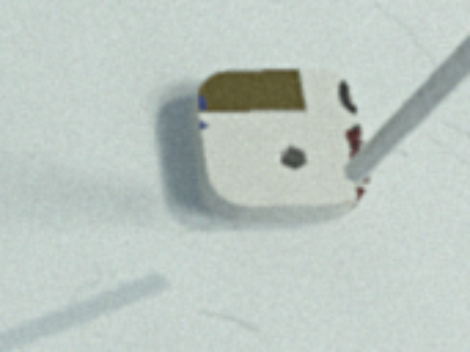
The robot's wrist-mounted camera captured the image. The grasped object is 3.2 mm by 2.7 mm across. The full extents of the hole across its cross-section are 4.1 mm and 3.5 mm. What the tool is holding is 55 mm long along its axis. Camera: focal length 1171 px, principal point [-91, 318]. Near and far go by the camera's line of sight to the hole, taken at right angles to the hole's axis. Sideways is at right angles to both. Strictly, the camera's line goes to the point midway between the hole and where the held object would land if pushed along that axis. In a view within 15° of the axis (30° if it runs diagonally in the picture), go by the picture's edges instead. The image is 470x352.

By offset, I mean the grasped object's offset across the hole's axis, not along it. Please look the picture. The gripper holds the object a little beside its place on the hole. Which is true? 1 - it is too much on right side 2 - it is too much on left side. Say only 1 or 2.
1
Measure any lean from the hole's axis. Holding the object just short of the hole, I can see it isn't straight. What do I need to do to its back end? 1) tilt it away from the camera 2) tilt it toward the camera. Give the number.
1
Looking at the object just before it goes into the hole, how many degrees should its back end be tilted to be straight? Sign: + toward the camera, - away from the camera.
-7°
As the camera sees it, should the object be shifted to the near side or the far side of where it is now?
the far side
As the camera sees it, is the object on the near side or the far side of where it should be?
the near side
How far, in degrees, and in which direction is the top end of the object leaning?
5° to the right
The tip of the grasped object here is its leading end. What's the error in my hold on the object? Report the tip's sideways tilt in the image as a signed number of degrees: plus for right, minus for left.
-5°
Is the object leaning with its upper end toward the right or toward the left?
Its upper end is leaning toward the right.
